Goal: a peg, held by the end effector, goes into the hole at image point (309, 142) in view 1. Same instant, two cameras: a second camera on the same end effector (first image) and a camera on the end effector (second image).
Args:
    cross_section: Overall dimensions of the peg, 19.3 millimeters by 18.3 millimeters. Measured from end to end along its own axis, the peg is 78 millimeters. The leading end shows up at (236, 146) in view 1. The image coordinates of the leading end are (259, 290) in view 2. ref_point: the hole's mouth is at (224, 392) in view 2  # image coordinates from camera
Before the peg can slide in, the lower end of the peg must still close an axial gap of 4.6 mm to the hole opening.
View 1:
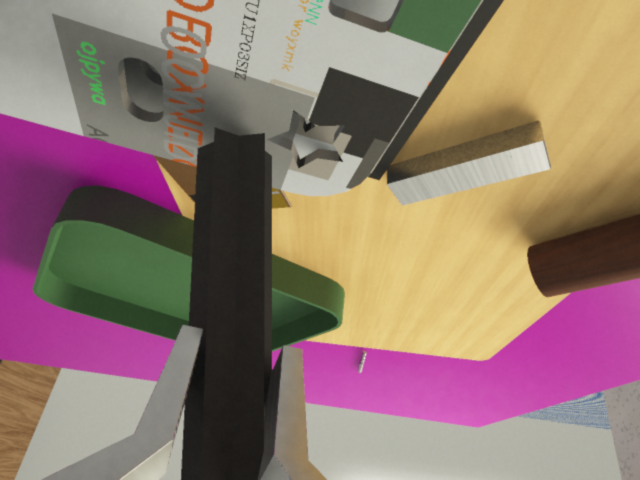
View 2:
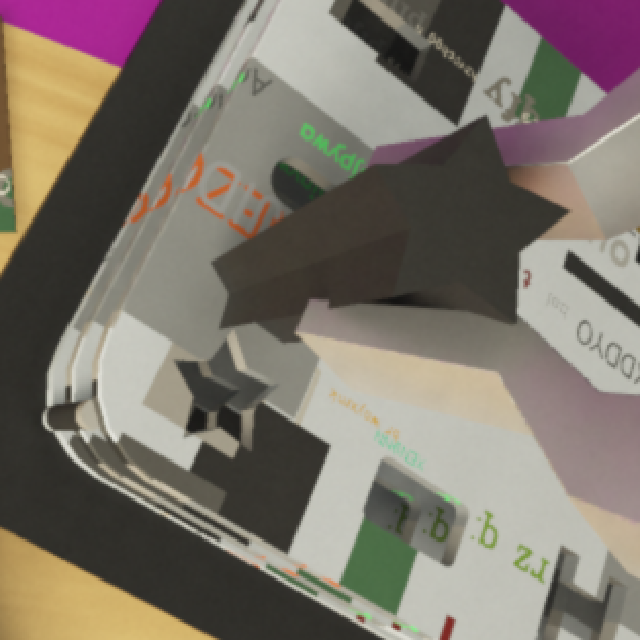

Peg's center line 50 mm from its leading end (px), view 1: (232, 346)
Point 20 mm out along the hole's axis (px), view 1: (298, 204)
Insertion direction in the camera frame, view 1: [0.11, -0.85, 0.51]
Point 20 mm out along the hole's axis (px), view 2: (285, 384)
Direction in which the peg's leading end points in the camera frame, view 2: [-0.15, 0.09, 0.98]
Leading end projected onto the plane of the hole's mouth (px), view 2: (246, 294)
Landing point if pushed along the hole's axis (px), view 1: (240, 133)

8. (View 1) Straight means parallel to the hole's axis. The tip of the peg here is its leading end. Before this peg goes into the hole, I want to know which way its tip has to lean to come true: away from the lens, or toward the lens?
Away from the lens

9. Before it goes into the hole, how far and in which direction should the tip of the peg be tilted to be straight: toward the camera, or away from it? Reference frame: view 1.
13° away from the camera

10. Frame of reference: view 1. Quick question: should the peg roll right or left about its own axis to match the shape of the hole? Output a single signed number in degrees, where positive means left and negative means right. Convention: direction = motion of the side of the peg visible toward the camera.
0

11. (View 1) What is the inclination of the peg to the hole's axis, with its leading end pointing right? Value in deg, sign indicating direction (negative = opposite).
-12

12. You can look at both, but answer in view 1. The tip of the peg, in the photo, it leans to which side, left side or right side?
left

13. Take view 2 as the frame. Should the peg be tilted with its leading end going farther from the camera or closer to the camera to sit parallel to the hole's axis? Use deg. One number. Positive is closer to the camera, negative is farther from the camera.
17

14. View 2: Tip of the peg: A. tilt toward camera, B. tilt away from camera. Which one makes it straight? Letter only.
A

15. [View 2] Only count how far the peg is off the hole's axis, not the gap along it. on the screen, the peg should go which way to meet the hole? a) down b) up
a

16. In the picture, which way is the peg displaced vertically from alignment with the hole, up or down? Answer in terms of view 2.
Up
